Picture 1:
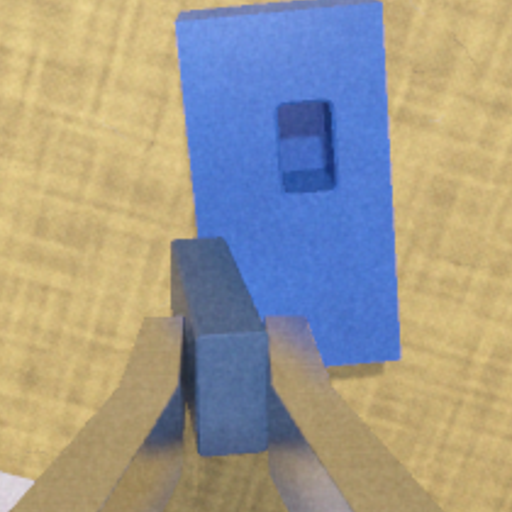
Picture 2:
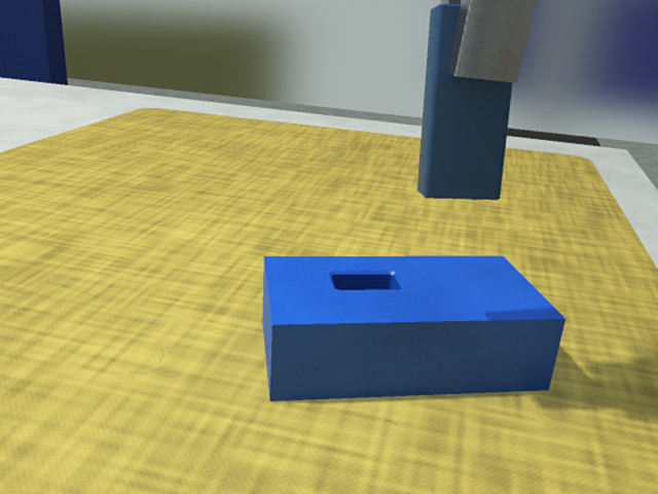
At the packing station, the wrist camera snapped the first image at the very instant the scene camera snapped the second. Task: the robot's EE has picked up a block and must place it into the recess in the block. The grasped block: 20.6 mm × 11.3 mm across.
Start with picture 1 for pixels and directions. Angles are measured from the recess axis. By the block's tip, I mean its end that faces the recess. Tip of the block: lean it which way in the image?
Right
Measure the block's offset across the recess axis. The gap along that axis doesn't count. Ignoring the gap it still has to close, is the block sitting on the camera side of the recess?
No
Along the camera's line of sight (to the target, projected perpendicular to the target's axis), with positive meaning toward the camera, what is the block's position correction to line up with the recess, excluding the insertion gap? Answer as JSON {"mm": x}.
{"mm": 17}
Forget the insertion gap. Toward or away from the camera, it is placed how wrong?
Too far away from the camera
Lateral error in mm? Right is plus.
-27 mm
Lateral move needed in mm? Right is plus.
27 mm
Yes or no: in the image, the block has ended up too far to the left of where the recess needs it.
Yes
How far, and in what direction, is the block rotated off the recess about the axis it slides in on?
5 degrees clockwise
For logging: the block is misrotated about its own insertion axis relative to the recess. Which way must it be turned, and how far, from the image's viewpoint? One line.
counterclockwise 5 degrees
